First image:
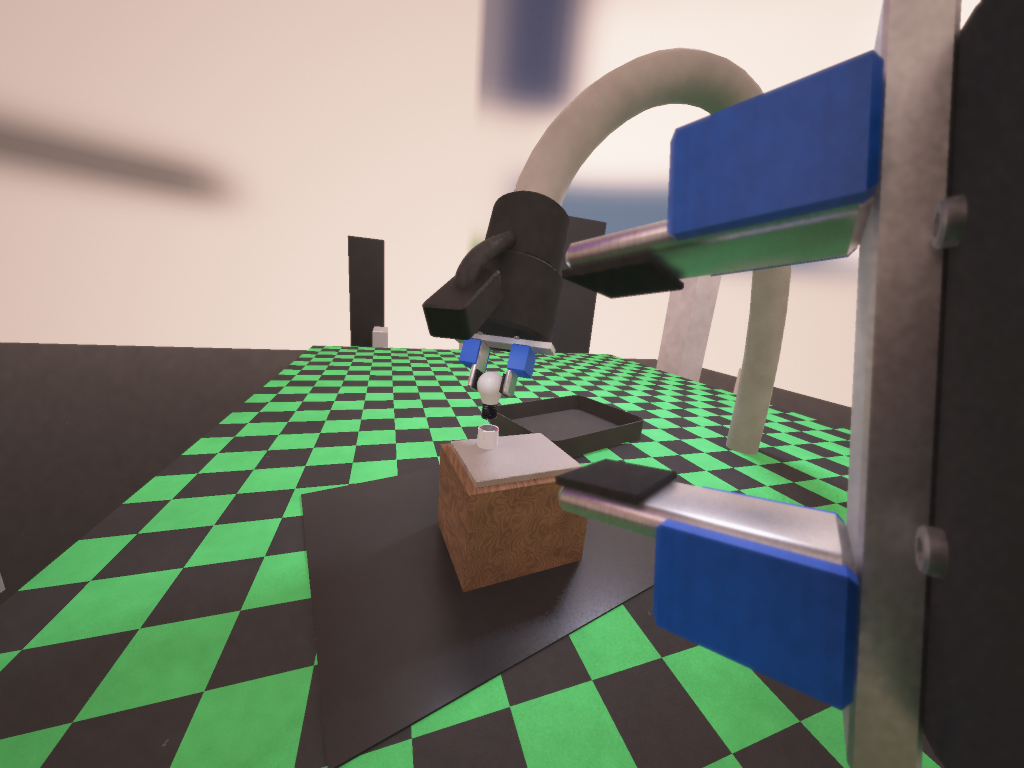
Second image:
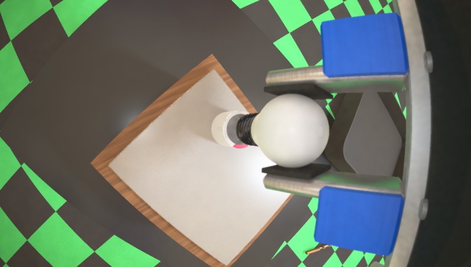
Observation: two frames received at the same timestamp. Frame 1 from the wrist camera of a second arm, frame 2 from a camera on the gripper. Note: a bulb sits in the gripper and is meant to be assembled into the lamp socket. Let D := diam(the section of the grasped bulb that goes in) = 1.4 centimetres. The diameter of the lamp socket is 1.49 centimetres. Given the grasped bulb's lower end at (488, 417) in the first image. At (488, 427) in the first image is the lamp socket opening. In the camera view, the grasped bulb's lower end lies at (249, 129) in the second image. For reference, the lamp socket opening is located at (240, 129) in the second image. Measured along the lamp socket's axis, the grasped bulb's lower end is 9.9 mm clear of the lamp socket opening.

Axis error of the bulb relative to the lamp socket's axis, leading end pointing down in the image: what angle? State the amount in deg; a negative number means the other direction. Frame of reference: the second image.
0
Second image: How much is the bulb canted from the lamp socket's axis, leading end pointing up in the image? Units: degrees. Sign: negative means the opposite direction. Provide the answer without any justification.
0
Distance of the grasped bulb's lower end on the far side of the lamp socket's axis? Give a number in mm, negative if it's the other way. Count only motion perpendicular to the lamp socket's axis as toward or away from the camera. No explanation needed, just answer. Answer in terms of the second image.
-0.9
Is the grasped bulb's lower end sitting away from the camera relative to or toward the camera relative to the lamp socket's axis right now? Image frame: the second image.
Toward
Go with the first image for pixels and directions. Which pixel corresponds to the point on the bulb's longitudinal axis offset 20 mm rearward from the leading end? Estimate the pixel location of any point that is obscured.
(490, 395)
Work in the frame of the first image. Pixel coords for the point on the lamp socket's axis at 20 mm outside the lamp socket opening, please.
(490, 406)
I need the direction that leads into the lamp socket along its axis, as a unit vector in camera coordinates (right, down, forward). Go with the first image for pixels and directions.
[-0.08, 0.97, 0.24]
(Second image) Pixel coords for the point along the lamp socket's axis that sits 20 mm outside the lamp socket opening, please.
(263, 130)
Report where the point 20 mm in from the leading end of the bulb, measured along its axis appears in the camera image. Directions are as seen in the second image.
(275, 130)
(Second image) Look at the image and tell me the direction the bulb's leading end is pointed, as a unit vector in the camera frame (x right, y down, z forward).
[-0.43, -0.03, 0.90]
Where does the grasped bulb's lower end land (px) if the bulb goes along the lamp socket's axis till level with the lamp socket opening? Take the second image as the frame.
(239, 129)
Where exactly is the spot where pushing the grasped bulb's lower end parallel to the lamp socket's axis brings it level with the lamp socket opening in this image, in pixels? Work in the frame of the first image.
(488, 428)
